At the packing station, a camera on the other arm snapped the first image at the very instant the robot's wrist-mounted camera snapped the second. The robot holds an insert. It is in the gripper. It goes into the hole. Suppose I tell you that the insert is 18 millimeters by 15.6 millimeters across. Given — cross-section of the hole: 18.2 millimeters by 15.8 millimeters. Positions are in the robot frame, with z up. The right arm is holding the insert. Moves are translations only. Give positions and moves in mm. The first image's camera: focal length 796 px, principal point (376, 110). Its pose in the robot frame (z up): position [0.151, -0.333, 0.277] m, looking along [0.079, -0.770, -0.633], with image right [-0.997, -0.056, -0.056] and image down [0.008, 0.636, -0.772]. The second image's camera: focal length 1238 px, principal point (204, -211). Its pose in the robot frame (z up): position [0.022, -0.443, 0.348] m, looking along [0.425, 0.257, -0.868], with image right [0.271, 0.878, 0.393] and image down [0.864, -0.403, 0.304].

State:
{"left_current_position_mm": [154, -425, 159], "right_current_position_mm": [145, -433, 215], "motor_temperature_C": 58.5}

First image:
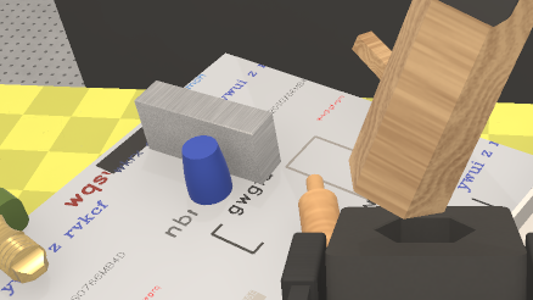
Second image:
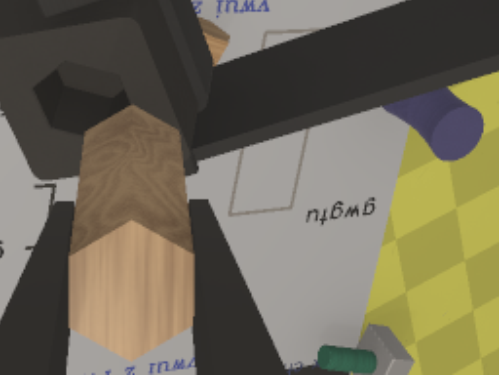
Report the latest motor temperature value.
58.5 C

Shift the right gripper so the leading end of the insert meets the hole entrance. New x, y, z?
[140, -436, 202]
